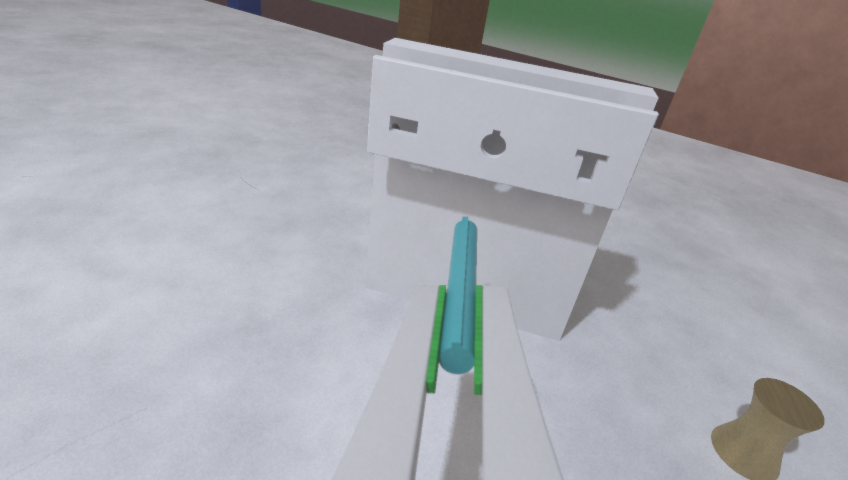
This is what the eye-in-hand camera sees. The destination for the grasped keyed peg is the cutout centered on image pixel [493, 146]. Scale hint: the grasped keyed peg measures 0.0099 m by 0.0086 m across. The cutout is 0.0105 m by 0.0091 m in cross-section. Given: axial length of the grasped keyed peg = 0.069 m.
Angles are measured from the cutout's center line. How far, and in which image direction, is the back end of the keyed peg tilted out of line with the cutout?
7° to the right

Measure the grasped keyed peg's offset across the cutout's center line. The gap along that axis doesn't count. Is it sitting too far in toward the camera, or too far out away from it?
Too far out away from it

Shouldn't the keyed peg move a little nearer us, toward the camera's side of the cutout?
Yes

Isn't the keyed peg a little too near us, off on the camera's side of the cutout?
No

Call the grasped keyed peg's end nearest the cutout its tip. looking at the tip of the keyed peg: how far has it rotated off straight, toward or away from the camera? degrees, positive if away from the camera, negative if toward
+5°

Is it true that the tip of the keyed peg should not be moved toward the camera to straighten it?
No

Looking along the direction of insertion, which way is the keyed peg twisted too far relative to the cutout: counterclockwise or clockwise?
counterclockwise
